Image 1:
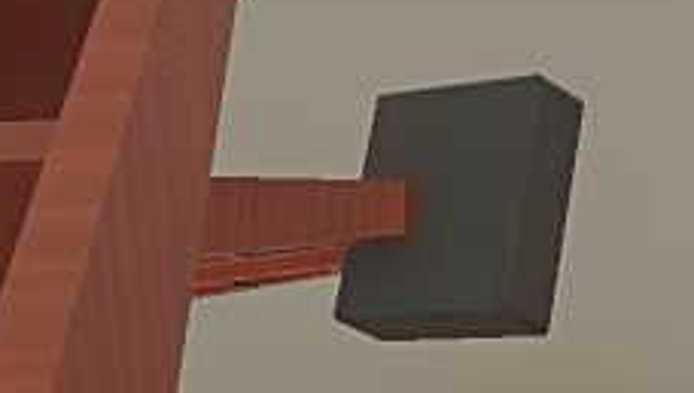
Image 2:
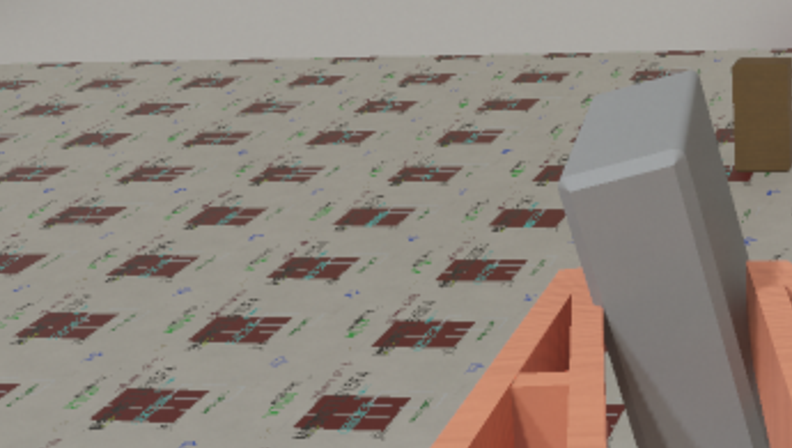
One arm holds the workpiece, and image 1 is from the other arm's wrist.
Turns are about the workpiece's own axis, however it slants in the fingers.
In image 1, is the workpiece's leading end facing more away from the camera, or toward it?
Toward
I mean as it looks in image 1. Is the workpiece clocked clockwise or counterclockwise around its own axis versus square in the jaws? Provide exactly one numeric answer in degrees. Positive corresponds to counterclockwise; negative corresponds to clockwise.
-14
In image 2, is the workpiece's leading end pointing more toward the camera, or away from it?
Away
